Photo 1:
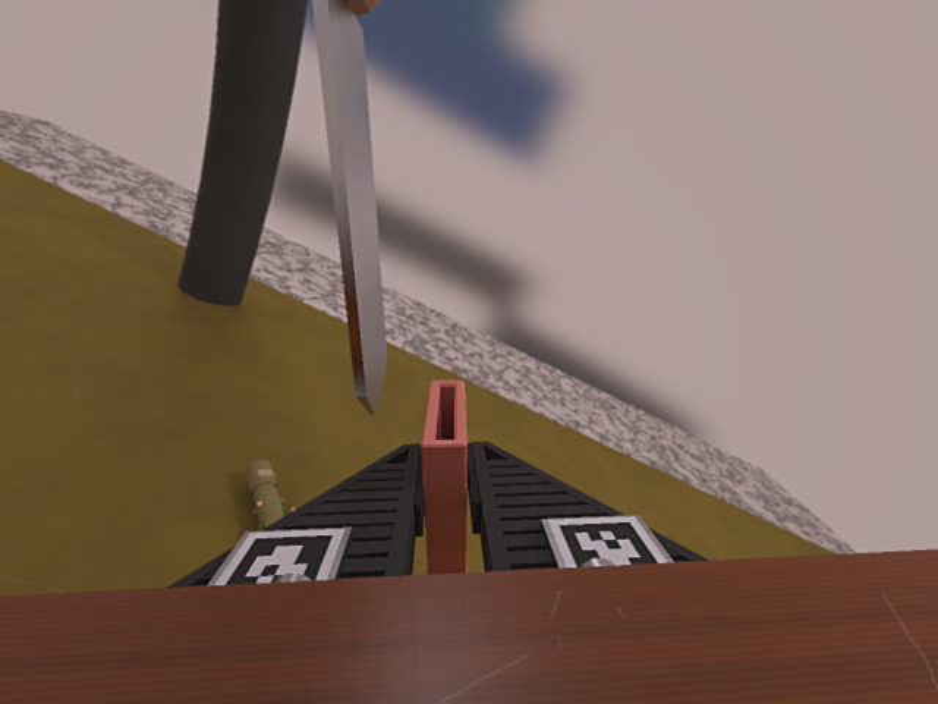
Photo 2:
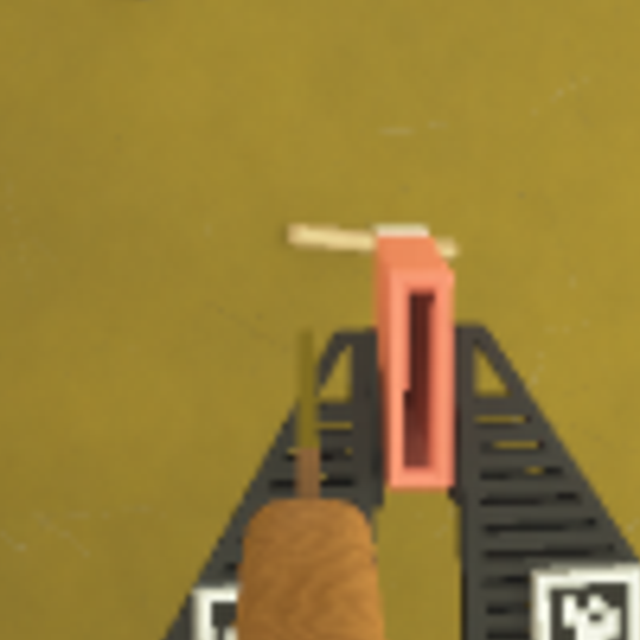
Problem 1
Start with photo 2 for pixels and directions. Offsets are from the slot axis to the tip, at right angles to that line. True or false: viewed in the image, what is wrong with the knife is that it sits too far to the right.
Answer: False
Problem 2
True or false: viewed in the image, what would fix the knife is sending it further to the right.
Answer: True
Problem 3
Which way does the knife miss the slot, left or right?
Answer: left
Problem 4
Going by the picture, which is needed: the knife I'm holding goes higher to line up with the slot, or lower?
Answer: higher
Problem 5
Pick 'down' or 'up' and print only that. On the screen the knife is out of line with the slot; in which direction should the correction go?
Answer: up
